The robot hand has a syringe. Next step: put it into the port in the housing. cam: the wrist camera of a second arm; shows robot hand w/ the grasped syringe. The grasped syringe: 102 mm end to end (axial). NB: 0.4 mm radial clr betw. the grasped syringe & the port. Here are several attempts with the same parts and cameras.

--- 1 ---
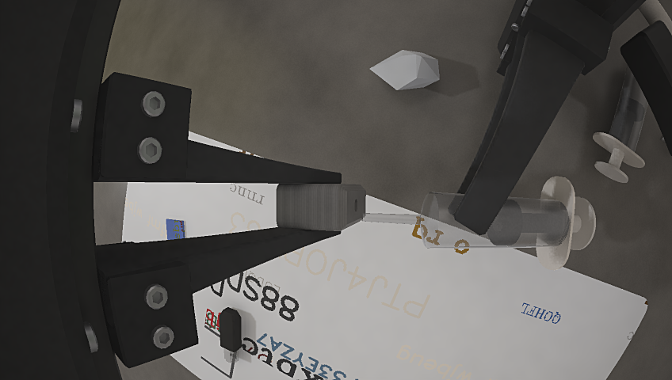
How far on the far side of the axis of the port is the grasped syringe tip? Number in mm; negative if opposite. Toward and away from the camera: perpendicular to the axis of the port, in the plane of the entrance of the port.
0
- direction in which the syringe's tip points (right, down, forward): [-1.00, -0.06, -0.03]

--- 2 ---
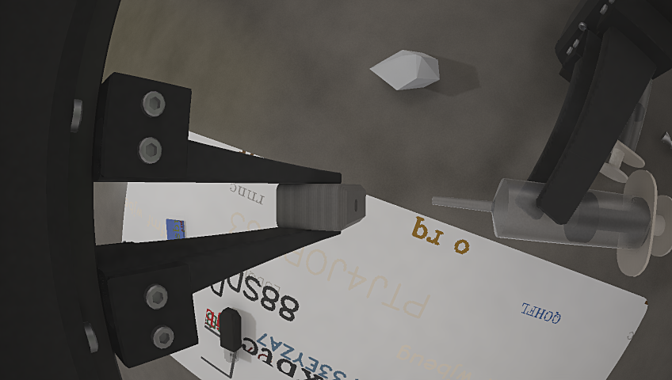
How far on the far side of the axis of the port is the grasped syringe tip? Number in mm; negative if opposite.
+2
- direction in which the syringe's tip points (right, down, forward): [-0.95, -0.11, 0.29]

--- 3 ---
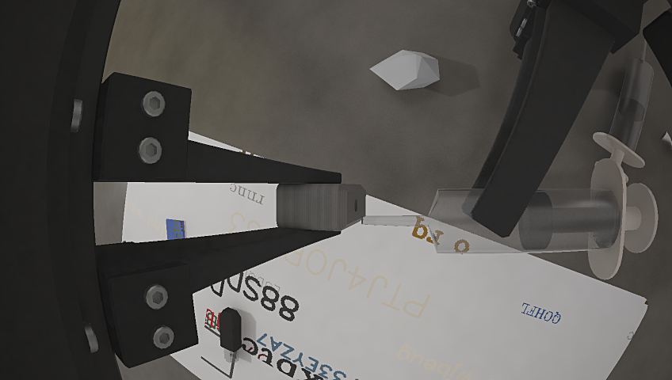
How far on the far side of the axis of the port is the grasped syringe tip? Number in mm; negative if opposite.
-6
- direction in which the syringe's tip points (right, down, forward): [-0.96, 0.00, 0.29]

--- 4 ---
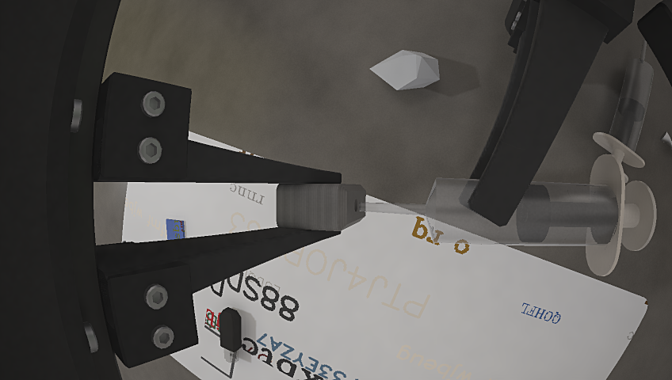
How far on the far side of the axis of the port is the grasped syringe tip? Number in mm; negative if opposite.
-6
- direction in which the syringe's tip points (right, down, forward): [-0.95, -0.03, 0.30]
